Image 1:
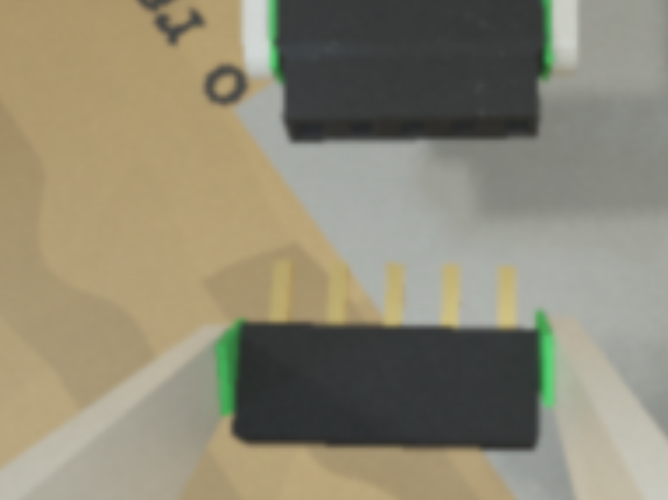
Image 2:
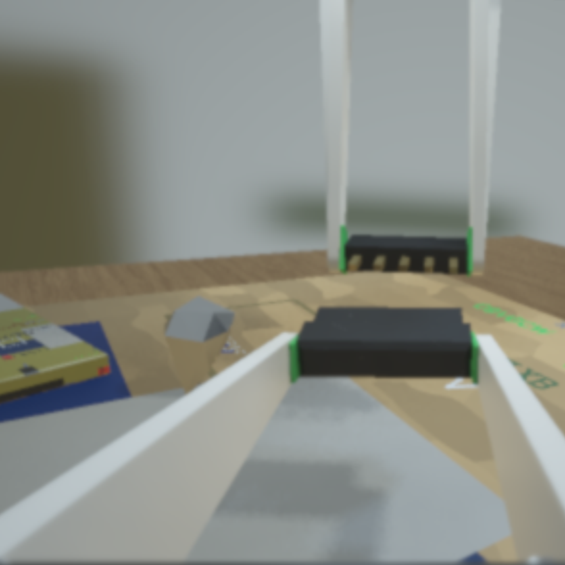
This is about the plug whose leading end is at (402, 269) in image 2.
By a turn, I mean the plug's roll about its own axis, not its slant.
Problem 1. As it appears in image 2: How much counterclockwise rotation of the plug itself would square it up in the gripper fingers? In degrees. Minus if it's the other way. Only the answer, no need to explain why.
0
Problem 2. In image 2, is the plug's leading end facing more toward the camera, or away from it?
Toward
